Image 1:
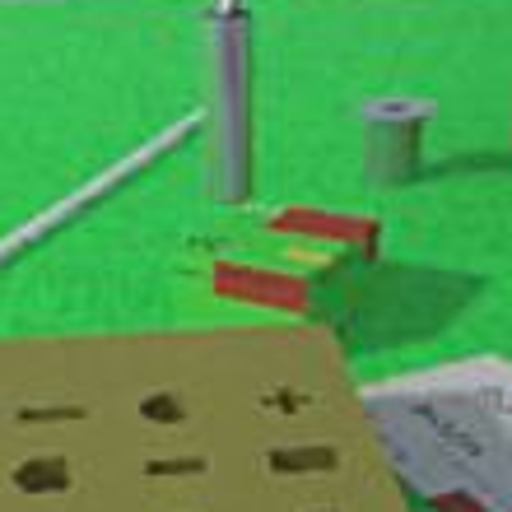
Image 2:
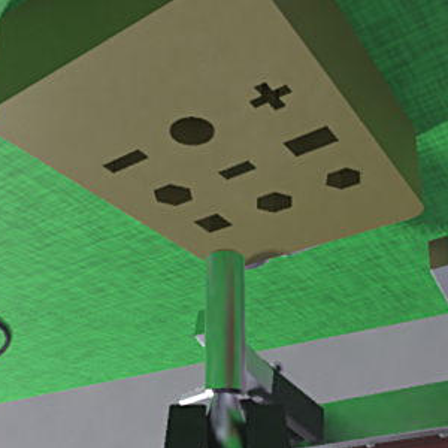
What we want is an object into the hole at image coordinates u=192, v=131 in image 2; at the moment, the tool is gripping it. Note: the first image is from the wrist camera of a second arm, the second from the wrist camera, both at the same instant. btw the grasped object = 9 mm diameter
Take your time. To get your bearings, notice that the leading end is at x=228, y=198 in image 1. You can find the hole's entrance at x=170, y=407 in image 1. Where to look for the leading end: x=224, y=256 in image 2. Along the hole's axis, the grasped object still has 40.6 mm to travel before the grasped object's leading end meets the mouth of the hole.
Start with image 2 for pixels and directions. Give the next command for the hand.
Shift the object 0.79 cm to the left and 1.04 cm away from the viewer. Then slide it straight in.
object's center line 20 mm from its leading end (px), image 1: x=227, y=86
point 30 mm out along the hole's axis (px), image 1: x=163, y=265
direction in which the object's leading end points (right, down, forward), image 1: [0.05, 0.86, 0.50]
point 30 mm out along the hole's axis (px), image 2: x=191, y=235
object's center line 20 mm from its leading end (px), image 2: x=225, y=339
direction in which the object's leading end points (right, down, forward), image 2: [0.00, -0.96, 0.29]
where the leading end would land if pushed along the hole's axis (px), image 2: x=223, y=105
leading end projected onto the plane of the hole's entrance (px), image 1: x=231, y=394
